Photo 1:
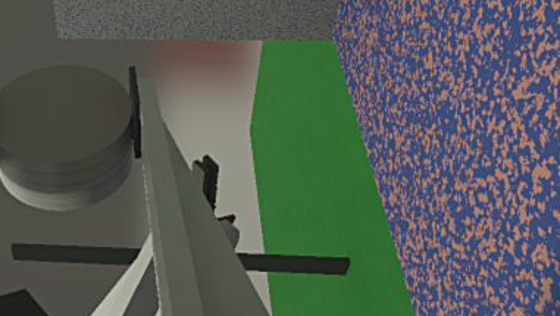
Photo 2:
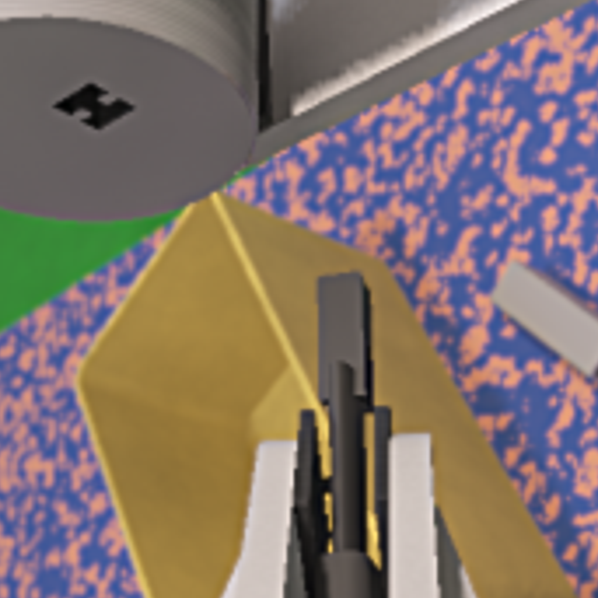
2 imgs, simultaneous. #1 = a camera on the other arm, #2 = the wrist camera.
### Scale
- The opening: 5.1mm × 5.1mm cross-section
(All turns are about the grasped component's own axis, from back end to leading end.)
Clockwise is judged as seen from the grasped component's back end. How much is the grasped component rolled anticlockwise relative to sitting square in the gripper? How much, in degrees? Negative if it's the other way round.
8.9
